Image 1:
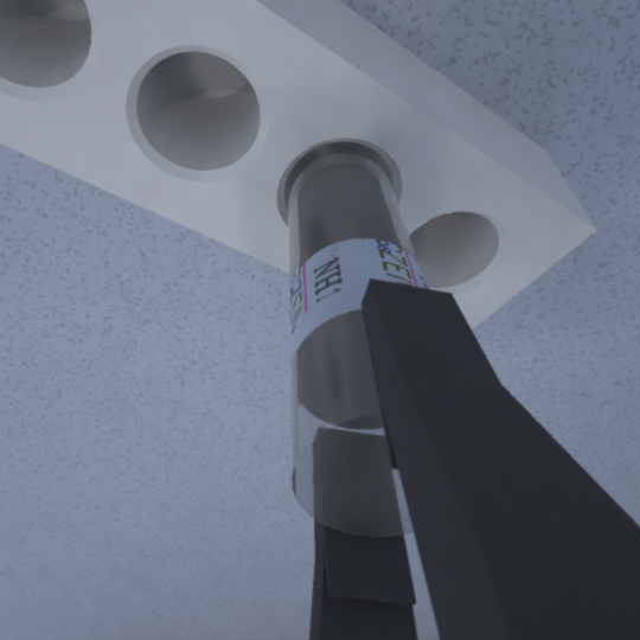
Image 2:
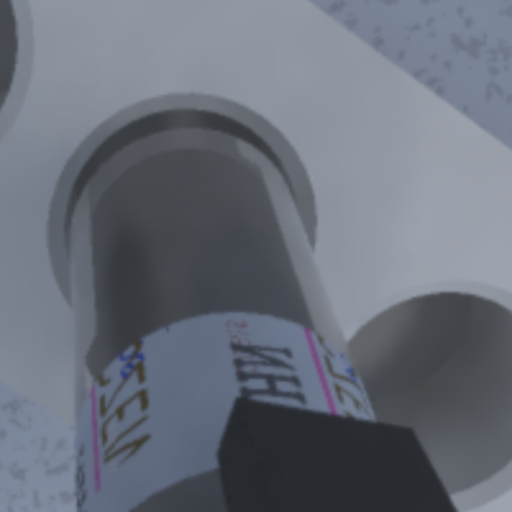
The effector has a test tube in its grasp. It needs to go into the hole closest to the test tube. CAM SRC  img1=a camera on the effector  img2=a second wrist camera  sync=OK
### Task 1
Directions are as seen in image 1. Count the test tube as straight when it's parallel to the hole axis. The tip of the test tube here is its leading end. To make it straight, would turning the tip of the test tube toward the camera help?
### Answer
Yes

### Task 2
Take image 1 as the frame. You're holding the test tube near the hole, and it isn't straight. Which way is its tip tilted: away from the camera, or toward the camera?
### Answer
away

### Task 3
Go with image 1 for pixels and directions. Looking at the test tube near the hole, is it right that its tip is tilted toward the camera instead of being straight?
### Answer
No
